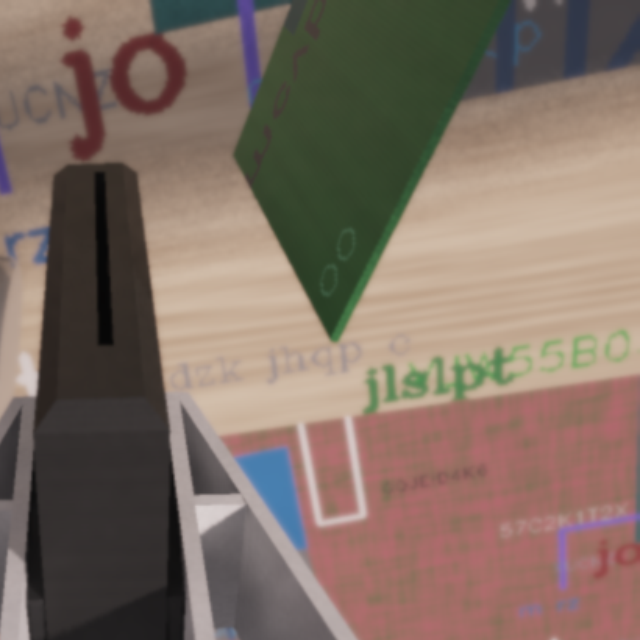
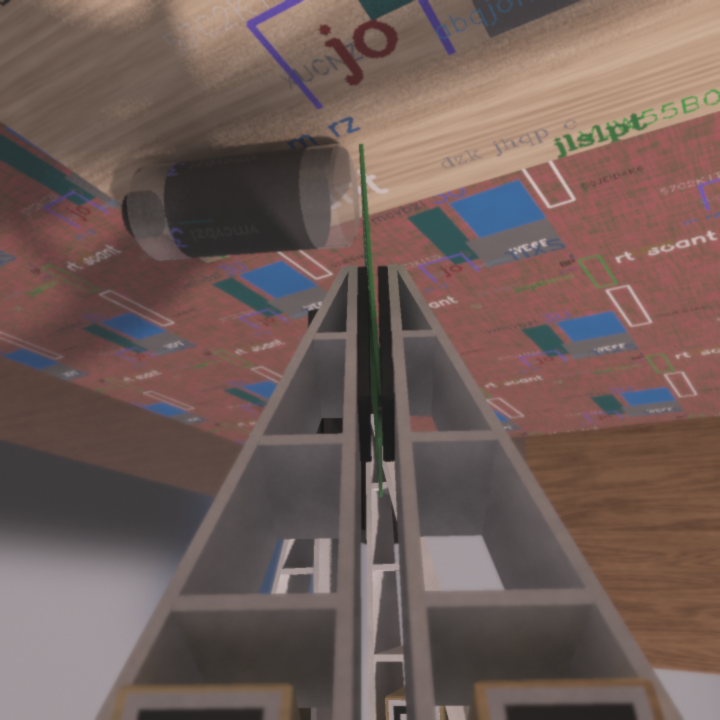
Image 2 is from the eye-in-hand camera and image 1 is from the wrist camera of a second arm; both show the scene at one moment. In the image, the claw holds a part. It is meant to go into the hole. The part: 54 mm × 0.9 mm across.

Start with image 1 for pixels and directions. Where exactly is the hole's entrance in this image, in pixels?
(102, 243)
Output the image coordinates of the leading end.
(274, 233)
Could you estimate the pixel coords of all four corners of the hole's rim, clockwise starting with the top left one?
(94, 173), (105, 173), (113, 342), (97, 342)
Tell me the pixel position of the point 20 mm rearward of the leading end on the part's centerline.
(356, 44)
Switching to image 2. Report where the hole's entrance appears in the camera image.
(322, 395)
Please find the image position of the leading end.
(374, 409)
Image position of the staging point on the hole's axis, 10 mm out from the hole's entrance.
(309, 385)
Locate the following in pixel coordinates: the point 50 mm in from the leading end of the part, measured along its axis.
(372, 340)
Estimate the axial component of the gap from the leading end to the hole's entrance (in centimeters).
0.36 cm
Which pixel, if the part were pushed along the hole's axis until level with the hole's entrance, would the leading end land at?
(378, 412)
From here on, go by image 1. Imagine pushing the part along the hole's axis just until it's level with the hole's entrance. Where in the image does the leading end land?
(272, 264)
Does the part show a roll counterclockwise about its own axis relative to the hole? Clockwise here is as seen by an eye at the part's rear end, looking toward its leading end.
Yes
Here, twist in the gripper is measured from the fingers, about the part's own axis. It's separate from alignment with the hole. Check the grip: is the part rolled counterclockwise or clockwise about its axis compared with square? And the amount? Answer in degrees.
Counterclockwise, 3 degrees
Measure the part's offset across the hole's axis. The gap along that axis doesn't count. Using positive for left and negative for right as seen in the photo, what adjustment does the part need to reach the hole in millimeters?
+19.9 mm
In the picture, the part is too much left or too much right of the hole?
Too much right
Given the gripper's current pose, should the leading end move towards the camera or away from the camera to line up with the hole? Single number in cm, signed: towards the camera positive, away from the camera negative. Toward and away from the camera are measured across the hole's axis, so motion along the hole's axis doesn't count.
-0.64
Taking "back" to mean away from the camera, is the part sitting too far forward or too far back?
too far forward
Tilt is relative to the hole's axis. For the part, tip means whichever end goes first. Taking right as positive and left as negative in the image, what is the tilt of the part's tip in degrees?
-19°
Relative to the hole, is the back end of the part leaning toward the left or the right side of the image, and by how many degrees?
Toward the right side, 19 degrees
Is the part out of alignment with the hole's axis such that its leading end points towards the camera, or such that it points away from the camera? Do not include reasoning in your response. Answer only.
Towards
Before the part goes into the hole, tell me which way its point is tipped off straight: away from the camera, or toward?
Toward
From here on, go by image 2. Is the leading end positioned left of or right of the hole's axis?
Right
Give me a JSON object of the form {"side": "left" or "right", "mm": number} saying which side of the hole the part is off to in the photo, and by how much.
{"side": "right", "mm": 19.4}
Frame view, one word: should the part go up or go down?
up
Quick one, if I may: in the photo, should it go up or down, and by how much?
Up, 7.9 mm
